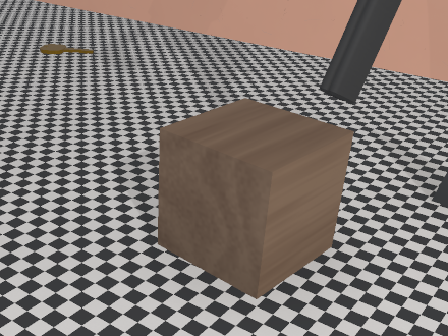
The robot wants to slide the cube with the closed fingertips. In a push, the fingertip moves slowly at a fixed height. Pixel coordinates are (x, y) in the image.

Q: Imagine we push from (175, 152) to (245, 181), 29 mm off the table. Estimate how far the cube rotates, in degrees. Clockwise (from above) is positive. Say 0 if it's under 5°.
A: 15
